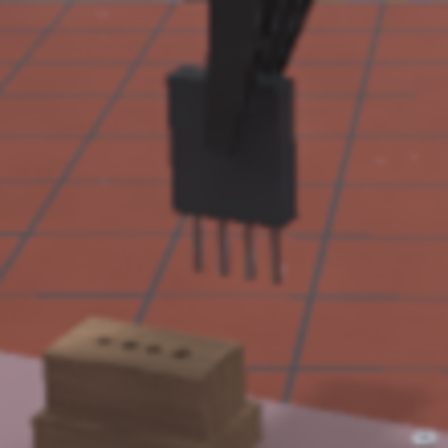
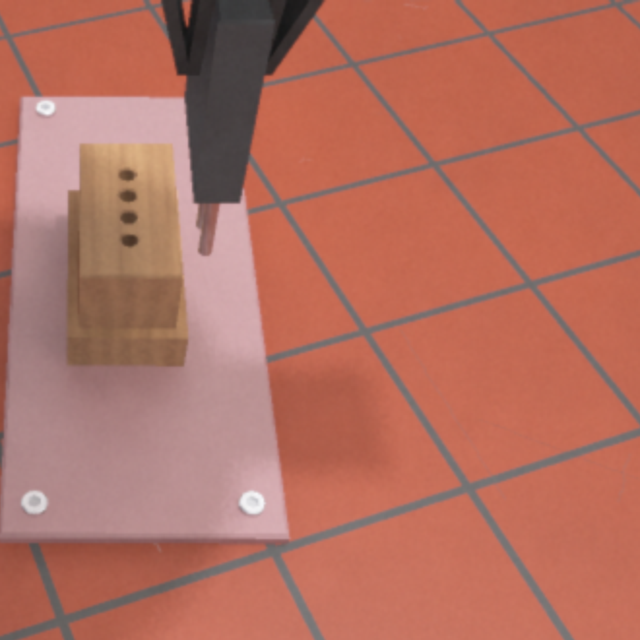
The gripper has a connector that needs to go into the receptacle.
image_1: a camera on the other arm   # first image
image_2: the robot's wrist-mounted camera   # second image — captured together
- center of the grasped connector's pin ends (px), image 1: (237, 276)
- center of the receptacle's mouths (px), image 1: (143, 346)
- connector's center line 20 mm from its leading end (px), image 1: (233, 169)
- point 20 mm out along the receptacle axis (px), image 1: (136, 240)
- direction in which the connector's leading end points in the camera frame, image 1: [0.01, 0.94, 0.34]
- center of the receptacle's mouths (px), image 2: (128, 205)
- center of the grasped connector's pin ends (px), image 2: (201, 212)
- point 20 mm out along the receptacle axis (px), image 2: (135, 99)
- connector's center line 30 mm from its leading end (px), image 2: (229, 20)
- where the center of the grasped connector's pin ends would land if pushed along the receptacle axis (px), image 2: (192, 269)
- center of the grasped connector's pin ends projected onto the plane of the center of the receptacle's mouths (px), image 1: (240, 336)

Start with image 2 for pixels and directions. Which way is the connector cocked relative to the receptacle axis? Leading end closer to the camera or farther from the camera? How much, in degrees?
farther, 1 deg

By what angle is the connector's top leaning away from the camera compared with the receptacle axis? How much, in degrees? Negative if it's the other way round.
-1

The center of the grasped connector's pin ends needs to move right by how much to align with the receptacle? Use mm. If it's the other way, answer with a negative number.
-11.3

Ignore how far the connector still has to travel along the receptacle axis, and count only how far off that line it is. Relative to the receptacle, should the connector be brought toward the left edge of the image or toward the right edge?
It should be brought toward the left edge.

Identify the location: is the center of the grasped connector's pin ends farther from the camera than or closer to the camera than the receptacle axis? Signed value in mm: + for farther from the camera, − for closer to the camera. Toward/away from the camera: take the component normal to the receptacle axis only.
-12.9

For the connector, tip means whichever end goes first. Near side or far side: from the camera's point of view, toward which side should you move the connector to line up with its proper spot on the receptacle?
Far side
